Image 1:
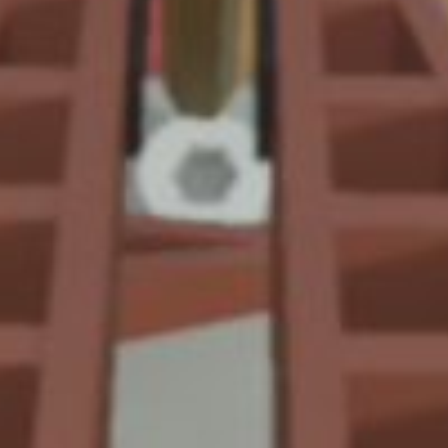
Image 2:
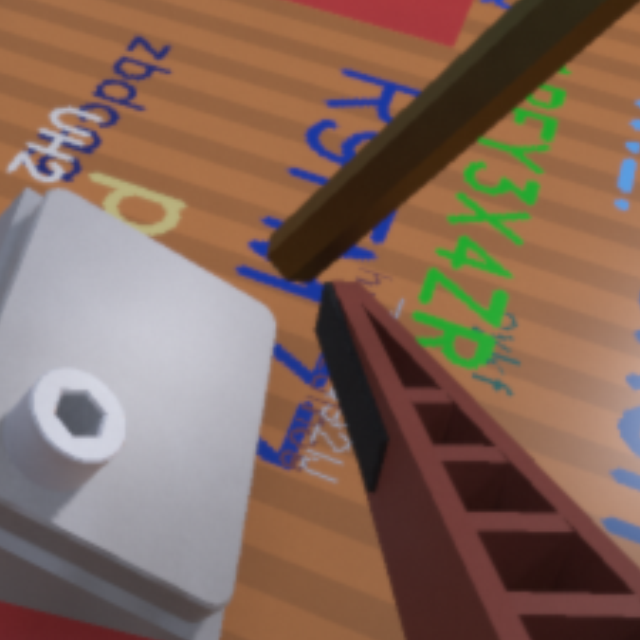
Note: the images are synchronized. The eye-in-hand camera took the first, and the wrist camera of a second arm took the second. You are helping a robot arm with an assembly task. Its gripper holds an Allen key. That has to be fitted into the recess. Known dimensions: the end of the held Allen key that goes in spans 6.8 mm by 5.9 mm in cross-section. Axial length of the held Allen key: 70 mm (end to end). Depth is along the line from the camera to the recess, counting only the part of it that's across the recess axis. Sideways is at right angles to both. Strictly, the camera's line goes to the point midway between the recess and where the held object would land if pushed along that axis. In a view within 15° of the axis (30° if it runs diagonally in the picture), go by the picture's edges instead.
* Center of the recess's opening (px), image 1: (203, 173)
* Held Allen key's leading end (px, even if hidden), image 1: (199, 90)
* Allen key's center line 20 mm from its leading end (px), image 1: (201, 17)
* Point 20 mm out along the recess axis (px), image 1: (212, 120)
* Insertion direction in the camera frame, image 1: [-0.04, 0.36, 0.93]
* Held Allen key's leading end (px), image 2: (287, 261)
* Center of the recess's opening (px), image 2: (80, 413)
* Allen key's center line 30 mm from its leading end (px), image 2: (497, 72)
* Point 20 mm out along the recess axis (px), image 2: (155, 335)
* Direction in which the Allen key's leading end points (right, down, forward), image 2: [-0.45, 0.46, 0.77]
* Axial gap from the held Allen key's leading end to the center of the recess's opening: 41.7 mm
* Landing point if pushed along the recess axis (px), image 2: (103, 439)
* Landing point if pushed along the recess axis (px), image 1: (183, 208)
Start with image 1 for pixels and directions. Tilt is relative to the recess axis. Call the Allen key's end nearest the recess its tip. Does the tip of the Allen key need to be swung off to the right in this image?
No.
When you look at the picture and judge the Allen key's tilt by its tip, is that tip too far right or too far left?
The tip is too far right.
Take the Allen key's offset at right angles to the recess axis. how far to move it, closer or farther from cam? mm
farther, 4.4 mm
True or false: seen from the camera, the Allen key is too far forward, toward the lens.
True
